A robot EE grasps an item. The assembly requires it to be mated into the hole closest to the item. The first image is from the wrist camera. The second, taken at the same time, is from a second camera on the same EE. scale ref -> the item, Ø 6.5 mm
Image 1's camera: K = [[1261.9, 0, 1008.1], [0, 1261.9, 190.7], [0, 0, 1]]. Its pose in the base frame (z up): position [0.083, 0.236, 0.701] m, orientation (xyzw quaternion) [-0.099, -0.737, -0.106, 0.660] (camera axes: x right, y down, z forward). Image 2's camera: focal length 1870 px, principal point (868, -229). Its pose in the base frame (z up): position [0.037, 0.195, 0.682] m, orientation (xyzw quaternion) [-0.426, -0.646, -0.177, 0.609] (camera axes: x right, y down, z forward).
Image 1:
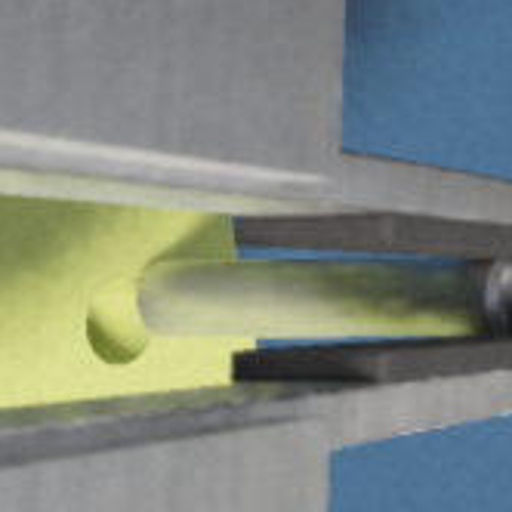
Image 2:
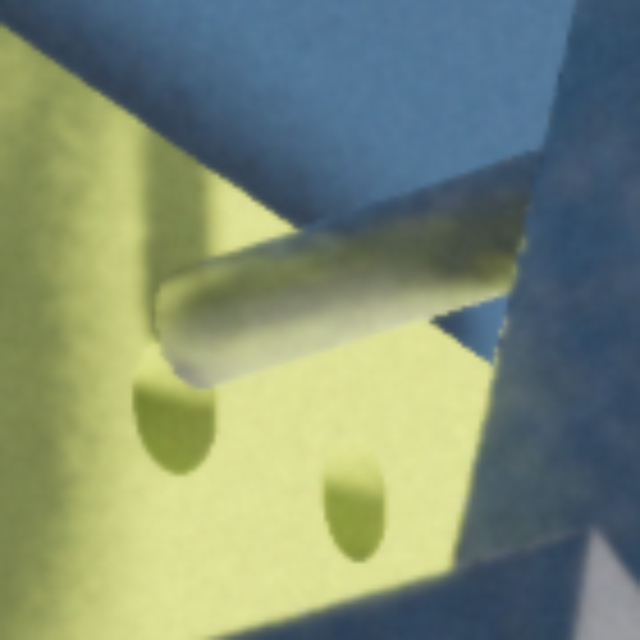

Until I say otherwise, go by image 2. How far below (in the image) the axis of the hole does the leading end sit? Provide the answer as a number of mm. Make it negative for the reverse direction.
-3.6
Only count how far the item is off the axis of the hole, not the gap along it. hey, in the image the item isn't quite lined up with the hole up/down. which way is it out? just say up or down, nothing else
up
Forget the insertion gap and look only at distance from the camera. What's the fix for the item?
Move it toward the camera.
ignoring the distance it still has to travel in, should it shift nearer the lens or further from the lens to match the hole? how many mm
nearer the lens, 1.4 mm
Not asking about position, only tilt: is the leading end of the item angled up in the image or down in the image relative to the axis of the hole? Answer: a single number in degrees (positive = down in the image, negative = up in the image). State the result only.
3
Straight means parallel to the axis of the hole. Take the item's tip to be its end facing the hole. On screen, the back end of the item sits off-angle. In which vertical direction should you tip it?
Down
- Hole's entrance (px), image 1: (122, 321)
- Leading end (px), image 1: (159, 298)
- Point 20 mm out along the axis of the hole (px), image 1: (353, 330)
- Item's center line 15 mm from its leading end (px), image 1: (330, 297)
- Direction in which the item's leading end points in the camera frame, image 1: [-1.00, 0.01, 0.08]
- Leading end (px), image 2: (184, 330)
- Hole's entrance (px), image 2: (176, 404)
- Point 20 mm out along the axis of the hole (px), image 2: (517, 315)
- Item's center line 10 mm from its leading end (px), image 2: (346, 278)
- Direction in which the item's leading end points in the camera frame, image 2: [-0.92, 0.34, 0.19]
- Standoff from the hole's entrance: 0.3 mm
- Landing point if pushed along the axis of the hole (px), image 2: (180, 331)
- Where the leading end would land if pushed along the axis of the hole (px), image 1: (156, 298)
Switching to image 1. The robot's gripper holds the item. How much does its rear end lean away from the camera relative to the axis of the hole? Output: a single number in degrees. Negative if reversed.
1
